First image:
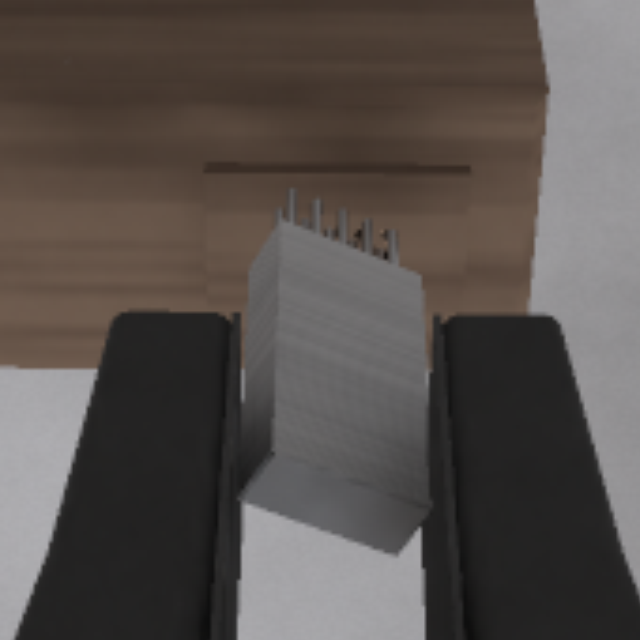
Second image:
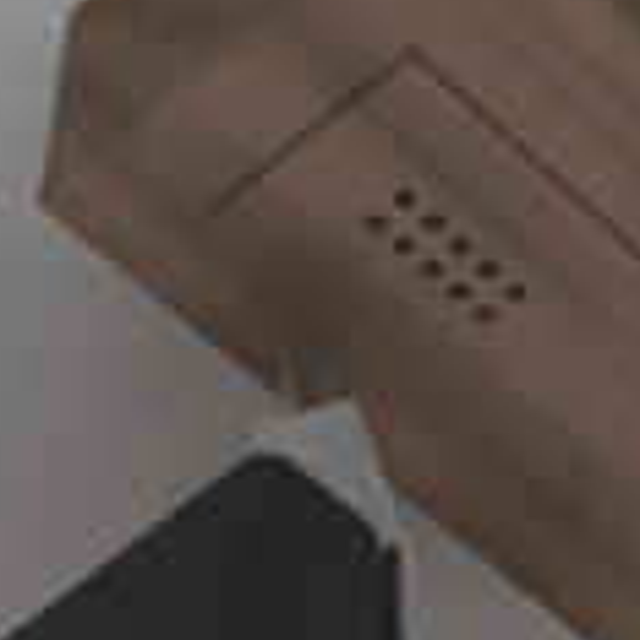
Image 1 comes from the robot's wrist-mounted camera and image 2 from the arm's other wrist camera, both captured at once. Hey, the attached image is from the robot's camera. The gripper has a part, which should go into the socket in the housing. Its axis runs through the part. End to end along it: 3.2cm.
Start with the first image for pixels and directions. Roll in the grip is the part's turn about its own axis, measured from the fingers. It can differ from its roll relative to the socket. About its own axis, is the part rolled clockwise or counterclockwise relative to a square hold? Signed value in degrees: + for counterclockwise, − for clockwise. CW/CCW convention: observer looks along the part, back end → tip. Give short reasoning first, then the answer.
Across its tip, its midline runs from (280, 200) to (390, 244)
Square in the fingers, that would run from (273, 222) to (397, 223)
So it's rolled about 27° clockwise
Answer: -27
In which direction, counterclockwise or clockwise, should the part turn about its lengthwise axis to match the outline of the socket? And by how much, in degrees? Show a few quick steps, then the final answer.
Across its tip, its midline runs from (280, 200) to (390, 244)
Matched to the socket, that would run from (273, 222) to (397, 223)
So it's rolled about 27° clockwise
Answer: Counterclockwise, 27°
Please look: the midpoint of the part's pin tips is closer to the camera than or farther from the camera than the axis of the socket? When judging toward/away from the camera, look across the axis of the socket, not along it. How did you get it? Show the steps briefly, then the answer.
The first image: tip at (335, 222), socket at (336, 245)
The second image: tip at (338, 426), socket at (446, 259)
Let g be the gap along the axis, d the offset away from the first image's camera, and s the offset to the right in the first image
s ≈ -0.1 mm
In the first image it looks -2.0 mm out along the axis: 0.65 g + 0.76 d = -2.0
In the second image it looks 9.9 mm out along the axis: 0.6 g - 0.53 d - 0.61 s = 9.9
Solving: g = 8.0 mm, d = -9.5 mm
Answer: Closer
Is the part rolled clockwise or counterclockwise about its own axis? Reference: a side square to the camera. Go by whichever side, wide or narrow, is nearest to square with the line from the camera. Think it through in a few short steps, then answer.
Across its tip, its midline runs from (280, 200) to (390, 244)
Square to the camera, that would run from (273, 223) to (397, 222)
So it's rolled about 28° clockwise
Answer: Clockwise
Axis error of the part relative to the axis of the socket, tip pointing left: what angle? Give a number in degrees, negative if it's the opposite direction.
0
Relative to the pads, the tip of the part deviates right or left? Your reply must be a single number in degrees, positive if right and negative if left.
0
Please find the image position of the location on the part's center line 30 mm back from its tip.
(336, 481)
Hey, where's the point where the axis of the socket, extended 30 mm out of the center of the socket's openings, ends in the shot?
(336, 487)
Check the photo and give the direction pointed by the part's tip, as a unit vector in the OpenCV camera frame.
[-0.02, -0.50, 0.87]
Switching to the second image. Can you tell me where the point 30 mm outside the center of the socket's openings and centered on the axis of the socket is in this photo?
(465, 591)
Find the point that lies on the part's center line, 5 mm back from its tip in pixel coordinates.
(338, 480)
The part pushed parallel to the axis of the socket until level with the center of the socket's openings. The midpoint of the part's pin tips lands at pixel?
(337, 344)
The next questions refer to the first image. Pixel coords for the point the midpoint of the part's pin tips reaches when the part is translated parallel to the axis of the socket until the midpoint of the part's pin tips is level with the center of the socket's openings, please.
(335, 166)
